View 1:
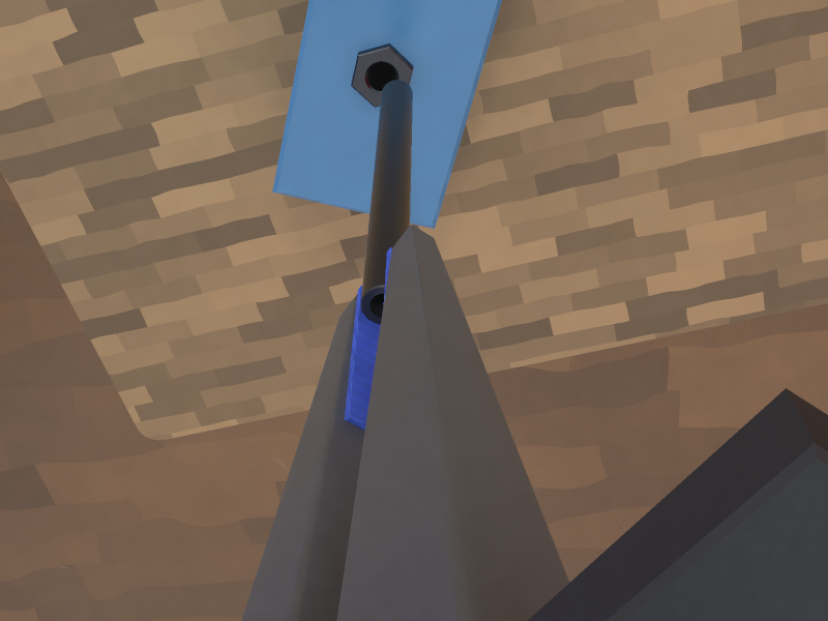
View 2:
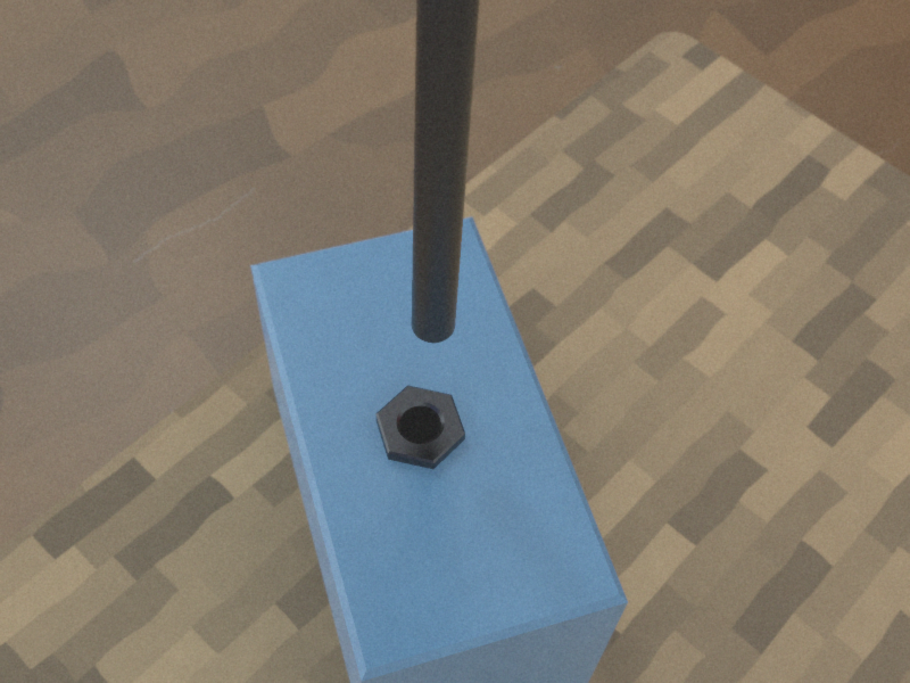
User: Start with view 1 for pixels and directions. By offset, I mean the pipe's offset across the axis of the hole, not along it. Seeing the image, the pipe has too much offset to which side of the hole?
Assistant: The right

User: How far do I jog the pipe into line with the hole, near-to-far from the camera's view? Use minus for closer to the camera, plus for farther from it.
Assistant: +4.9 mm
